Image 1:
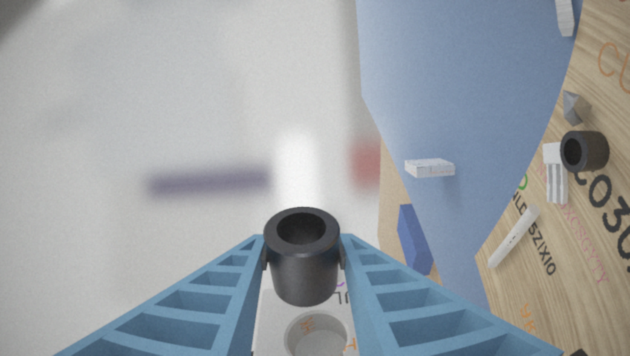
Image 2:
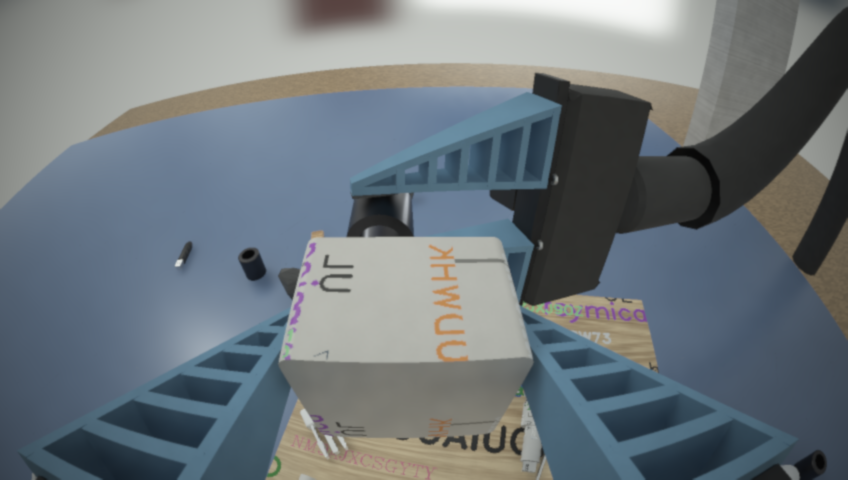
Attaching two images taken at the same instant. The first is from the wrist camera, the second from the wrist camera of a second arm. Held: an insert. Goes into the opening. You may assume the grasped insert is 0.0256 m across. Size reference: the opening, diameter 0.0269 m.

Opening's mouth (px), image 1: (316, 337)
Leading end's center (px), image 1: (305, 280)
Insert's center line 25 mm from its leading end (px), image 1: (301, 235)
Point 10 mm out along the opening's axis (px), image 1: (313, 327)
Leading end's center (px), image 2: (380, 244)
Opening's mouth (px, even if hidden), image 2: (417, 301)
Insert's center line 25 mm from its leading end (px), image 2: (382, 209)
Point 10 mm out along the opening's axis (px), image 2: (416, 278)
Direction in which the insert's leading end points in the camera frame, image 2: [0.06, 0.57, -0.82]
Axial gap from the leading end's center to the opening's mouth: 26.1 mm
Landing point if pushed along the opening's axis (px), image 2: (376, 299)
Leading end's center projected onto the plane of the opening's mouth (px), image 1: (313, 312)
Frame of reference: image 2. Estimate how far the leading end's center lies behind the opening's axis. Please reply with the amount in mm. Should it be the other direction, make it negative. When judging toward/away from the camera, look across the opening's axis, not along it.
-0.5
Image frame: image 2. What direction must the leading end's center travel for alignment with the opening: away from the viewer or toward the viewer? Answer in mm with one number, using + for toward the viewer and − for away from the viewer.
-0.5
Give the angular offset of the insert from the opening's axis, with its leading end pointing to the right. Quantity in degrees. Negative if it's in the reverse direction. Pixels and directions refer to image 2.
1
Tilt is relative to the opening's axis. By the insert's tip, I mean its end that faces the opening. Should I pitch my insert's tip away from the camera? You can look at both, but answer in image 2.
Yes.
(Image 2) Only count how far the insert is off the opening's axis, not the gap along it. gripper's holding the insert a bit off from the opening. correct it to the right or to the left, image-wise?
to the right
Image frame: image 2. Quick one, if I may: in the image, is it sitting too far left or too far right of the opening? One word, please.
left
